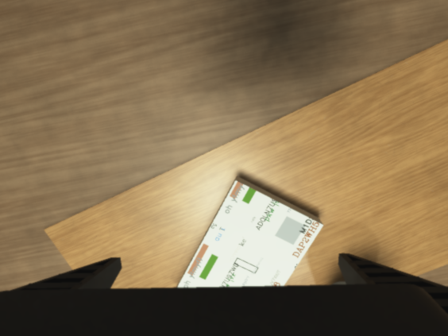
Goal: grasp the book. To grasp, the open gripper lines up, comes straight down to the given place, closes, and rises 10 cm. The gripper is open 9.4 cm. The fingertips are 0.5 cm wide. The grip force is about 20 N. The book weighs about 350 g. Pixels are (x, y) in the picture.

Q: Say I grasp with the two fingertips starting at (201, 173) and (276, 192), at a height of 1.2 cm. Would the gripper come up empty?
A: Yes
